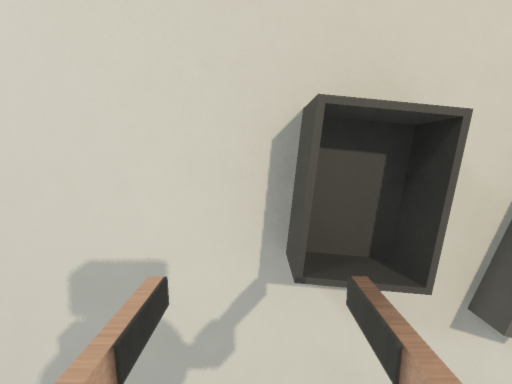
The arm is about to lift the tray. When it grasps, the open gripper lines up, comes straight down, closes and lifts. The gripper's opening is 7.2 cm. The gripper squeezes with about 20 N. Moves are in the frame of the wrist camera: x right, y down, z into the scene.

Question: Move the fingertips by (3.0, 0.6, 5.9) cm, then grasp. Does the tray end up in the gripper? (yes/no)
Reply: no

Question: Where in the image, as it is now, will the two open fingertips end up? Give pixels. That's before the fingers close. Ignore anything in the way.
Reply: (247, 263) and (358, 262)

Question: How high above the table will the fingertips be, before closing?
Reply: 1.6 cm
